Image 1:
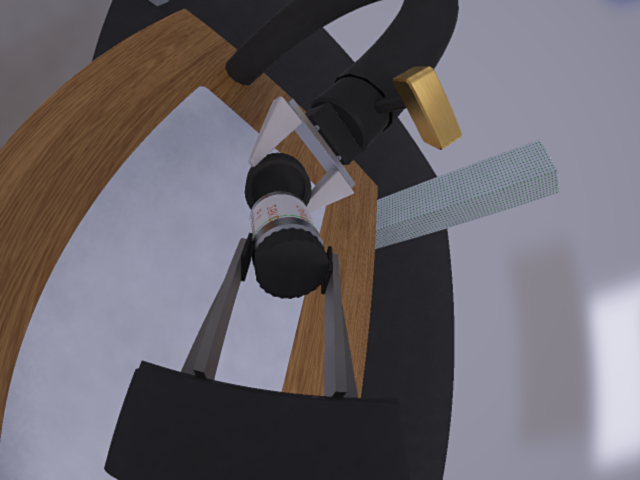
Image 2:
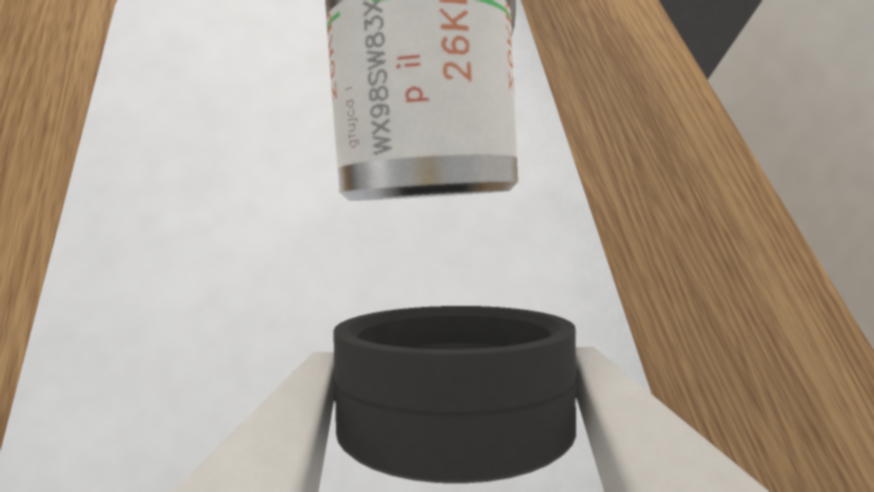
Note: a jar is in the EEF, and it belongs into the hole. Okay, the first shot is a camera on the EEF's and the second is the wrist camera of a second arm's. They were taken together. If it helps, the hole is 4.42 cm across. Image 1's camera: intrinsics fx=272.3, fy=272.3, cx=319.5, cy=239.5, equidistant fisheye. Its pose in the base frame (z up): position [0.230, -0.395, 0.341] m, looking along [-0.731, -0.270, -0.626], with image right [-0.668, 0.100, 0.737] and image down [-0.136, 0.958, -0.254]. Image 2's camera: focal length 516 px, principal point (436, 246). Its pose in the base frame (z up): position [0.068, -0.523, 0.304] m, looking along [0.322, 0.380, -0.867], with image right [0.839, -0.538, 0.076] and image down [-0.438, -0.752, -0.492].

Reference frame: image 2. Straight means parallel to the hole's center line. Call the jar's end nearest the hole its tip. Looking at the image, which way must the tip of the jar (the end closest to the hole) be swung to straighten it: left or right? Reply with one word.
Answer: left
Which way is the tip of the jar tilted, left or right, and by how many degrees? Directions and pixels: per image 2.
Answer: Right, 3 degrees
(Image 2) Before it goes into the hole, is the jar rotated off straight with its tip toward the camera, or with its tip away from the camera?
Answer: It's rotated with its tip away from the camera.
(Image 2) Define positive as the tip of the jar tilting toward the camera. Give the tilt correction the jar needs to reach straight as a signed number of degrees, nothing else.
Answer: 2
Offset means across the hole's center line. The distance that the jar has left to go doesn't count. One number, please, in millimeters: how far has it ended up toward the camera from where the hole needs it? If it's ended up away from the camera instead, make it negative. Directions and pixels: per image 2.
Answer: -6 mm
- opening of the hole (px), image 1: (278, 192)
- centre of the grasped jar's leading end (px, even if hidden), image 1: (278, 217)
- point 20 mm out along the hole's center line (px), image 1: (279, 202)
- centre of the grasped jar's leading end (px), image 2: (429, 196)
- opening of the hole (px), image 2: (453, 324)
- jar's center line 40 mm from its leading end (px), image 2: (418, 23)
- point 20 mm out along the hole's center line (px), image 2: (452, 237)
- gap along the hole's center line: 30 mm
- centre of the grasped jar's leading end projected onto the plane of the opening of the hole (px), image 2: (431, 319)
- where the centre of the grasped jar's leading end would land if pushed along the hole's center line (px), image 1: (276, 201)
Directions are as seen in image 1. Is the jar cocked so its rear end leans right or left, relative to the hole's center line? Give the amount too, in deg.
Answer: right, 3°
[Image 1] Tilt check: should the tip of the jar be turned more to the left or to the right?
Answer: right
